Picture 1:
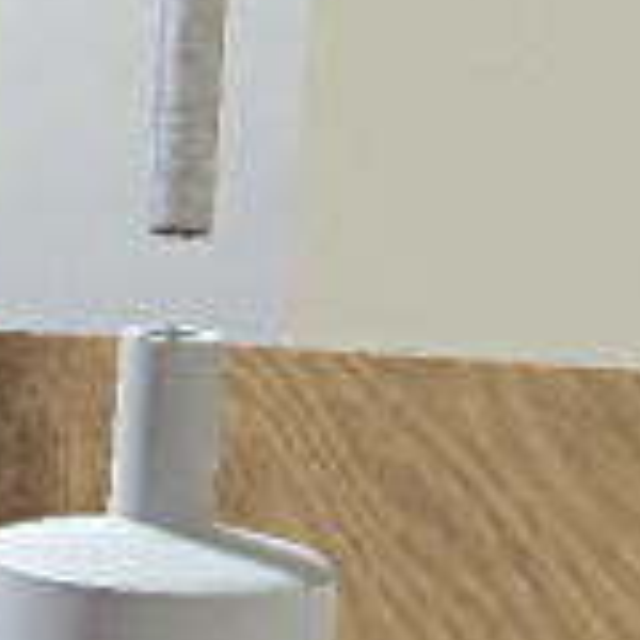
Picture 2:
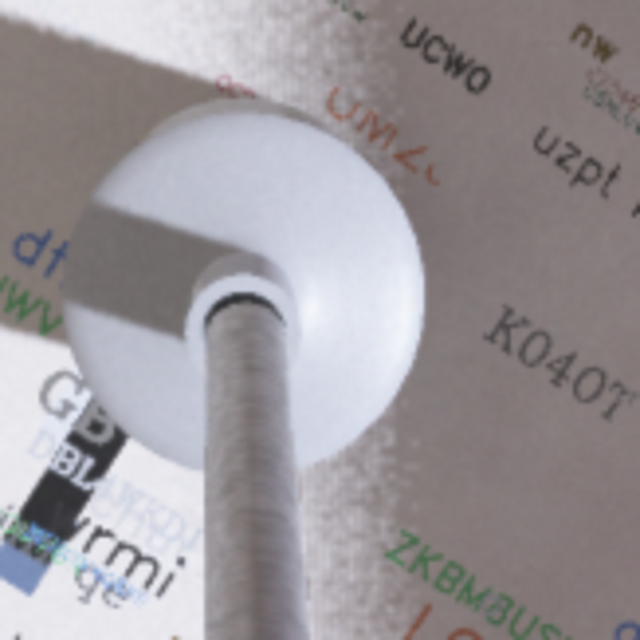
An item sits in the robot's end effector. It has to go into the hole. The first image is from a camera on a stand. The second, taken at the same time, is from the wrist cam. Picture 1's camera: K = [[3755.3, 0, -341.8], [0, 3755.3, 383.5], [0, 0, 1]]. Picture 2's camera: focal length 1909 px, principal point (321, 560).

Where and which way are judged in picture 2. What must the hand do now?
Tilt the item's back end 17 deg up in the image, pivoting on its tip. Move the item 0.002 m down in the image. Then push it straight in.
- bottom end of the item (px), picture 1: (178, 232)
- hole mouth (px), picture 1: (173, 333)
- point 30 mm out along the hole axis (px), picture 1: (186, 151)
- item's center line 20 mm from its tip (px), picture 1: (186, 112)
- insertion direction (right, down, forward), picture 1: [-0.05, 0.99, 0.14]
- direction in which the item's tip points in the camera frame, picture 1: [-0.08, 0.99, -0.14]
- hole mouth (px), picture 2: (243, 333)
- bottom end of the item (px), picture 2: (245, 340)
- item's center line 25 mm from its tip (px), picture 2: (249, 427)
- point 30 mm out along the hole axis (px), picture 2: (243, 368)
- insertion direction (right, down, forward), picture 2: [-0.04, -0.26, 0.96]
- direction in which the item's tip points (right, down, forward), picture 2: [-0.05, -0.53, 0.85]
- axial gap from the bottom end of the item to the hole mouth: 0.017 m
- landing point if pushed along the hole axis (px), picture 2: (245, 322)
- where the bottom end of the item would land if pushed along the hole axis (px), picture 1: (171, 334)

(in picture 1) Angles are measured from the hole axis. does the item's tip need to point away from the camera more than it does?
yes

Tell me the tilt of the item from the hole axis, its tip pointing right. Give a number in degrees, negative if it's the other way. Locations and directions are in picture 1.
1

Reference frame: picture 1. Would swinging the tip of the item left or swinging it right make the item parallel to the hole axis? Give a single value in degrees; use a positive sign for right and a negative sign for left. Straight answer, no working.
-1
